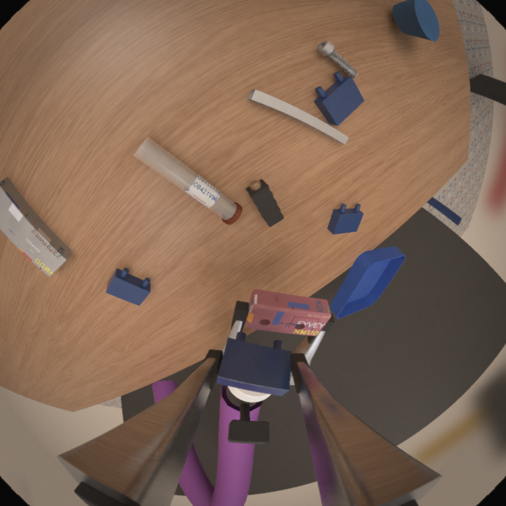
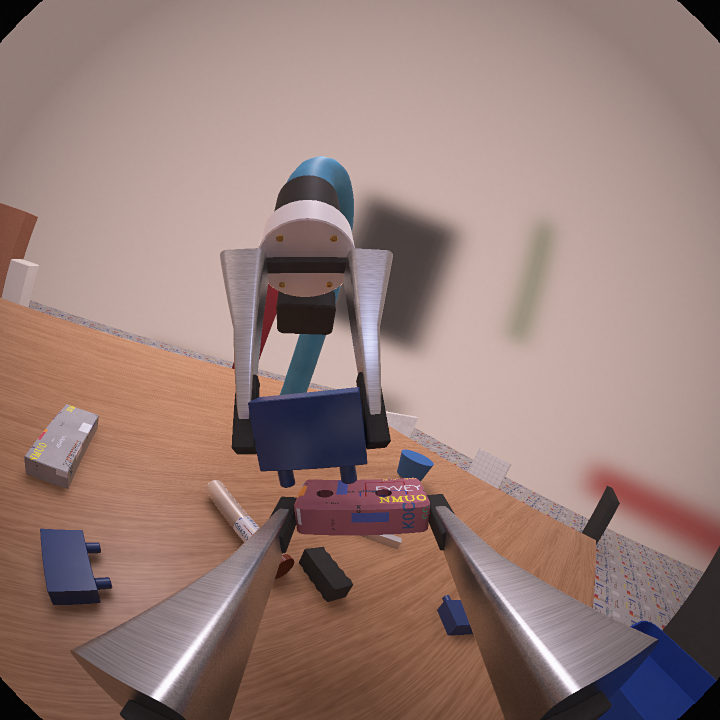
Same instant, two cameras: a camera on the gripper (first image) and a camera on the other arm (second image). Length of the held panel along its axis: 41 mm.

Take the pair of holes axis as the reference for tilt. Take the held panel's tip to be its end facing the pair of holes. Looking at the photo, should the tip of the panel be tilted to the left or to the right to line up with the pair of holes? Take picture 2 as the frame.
To the left.
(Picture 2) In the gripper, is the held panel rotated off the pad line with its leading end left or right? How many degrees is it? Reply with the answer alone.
right, 5 degrees
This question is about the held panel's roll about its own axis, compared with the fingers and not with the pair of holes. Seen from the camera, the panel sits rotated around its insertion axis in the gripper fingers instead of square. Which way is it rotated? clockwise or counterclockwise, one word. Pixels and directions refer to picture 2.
clockwise
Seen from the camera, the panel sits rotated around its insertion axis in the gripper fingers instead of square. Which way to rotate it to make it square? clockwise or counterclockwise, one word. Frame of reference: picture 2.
counterclockwise
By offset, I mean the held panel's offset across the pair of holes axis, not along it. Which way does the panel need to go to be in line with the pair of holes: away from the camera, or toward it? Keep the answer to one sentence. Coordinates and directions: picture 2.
It needs to go away from the camera.
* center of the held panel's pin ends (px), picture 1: [259, 337]
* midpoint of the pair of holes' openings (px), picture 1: [282, 324]
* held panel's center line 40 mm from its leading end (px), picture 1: [251, 386]
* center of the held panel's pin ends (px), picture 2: [318, 483]
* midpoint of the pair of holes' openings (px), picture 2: [354, 493]
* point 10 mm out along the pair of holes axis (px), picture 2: [353, 475]
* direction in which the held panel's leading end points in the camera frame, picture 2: [0.11, 0.99, 0.03]
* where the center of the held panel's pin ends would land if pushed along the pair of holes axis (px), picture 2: [319, 501]
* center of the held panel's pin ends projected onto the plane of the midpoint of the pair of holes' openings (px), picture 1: [260, 327]
